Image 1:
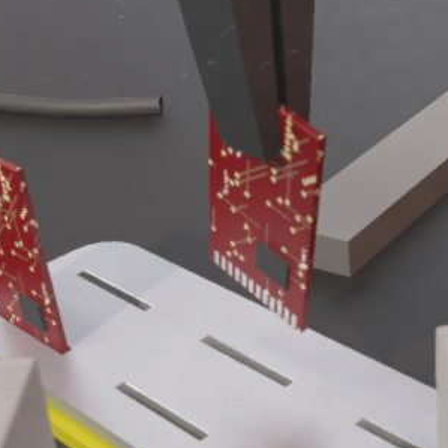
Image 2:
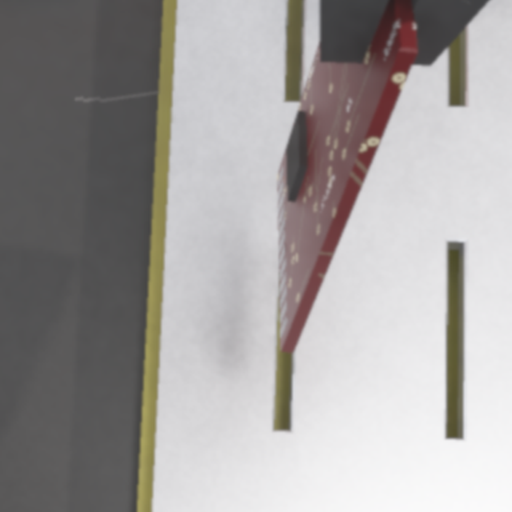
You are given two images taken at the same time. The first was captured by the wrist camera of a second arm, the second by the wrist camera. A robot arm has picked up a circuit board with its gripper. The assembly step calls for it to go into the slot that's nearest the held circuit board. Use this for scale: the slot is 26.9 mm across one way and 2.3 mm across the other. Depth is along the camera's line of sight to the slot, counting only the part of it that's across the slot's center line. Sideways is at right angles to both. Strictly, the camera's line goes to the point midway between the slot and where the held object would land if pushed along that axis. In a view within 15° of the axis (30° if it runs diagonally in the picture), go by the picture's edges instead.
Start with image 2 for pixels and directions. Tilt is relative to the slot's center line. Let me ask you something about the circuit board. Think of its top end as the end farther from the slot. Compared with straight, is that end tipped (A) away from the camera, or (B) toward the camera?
A
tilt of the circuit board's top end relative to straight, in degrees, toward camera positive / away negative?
-20°
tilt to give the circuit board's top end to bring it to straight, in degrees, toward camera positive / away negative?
+20°
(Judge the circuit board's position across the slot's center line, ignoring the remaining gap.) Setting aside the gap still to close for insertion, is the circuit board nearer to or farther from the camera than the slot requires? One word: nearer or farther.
farther
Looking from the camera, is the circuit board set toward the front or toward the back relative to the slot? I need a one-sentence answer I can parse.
It is set toward the back.
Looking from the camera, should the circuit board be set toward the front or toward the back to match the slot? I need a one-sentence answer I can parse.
It should be set toward the front.
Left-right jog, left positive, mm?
-3 mm
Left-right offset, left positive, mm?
3 mm
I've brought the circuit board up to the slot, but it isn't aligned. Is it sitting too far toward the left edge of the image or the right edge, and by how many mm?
The left edge, 3 mm
